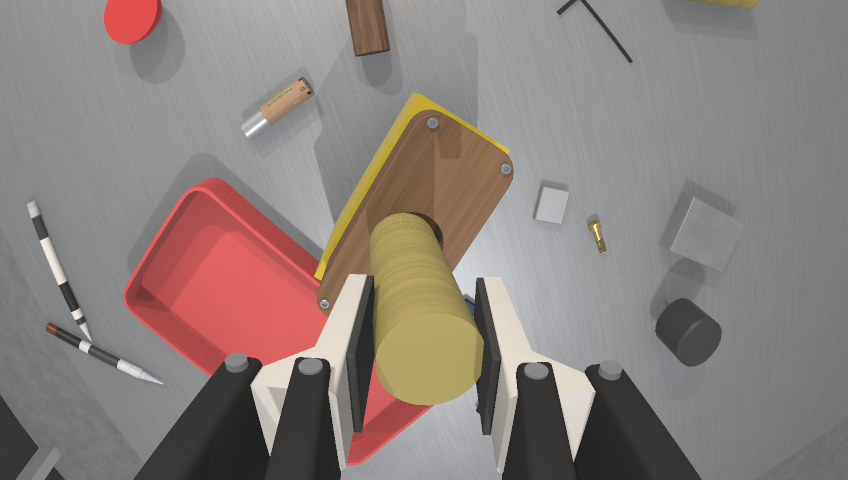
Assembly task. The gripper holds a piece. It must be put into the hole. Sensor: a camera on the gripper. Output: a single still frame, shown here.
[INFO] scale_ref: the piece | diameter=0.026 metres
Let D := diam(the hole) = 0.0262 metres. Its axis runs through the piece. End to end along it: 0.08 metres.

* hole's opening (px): [411, 243]
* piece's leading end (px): [402, 245]
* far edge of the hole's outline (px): [414, 273]
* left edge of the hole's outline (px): [379, 246]
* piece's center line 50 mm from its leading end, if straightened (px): [406, 303]
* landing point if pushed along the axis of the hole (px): [402, 239]
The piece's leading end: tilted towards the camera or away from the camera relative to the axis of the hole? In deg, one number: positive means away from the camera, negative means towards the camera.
-1
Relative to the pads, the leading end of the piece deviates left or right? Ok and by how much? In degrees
left, 8°
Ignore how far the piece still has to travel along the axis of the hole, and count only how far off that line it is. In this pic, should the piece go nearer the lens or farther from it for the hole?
Farther
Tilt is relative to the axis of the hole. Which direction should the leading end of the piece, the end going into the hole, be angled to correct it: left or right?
right
